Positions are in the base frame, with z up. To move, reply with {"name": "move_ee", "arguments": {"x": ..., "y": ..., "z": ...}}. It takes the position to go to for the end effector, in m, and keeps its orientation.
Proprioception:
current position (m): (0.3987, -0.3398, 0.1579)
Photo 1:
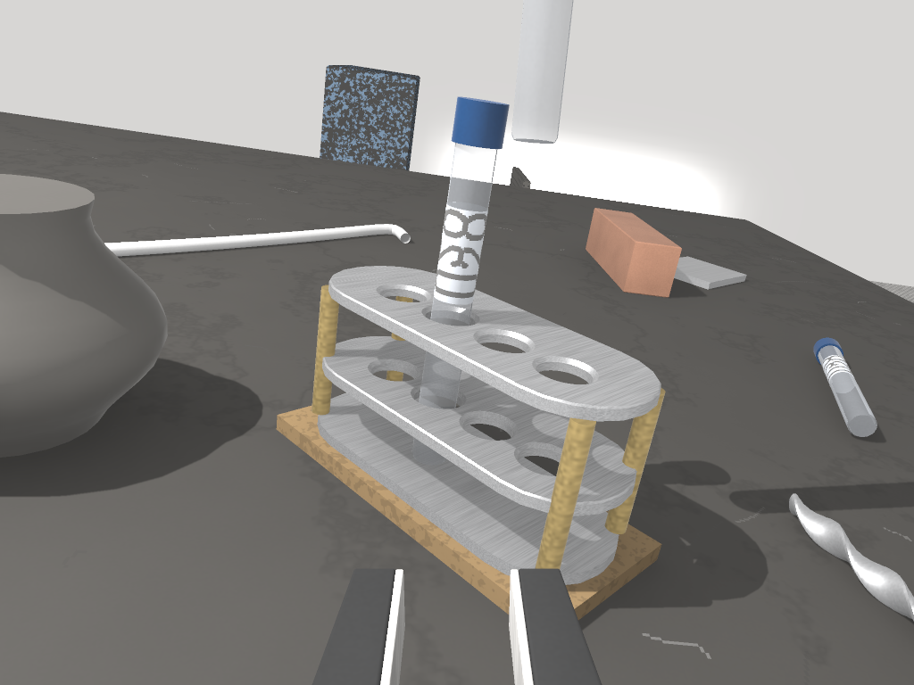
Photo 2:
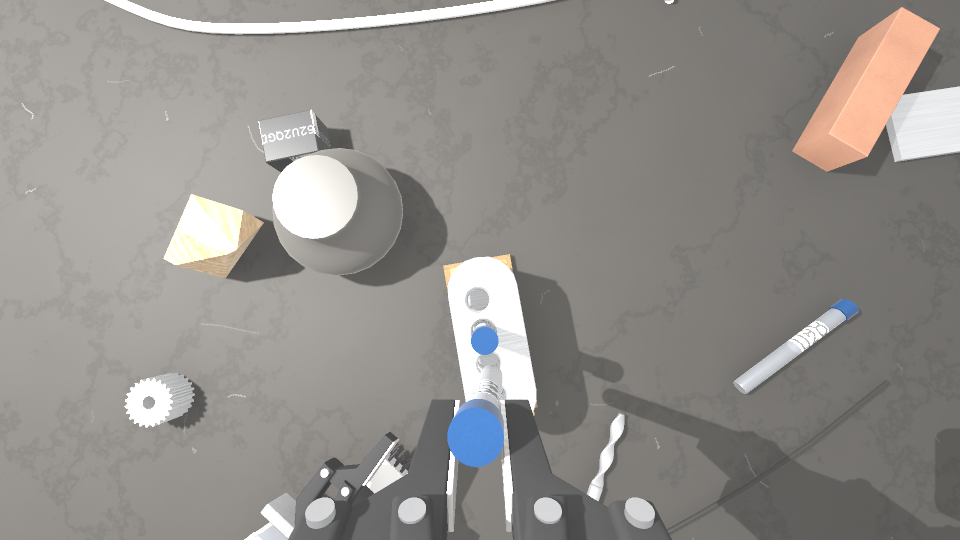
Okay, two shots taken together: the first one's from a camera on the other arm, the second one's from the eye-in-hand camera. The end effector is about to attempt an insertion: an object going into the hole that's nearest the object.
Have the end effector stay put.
{"name": "move_ee", "arguments": {"x": 0.3987, "y": -0.3398, "z": 0.1579}}
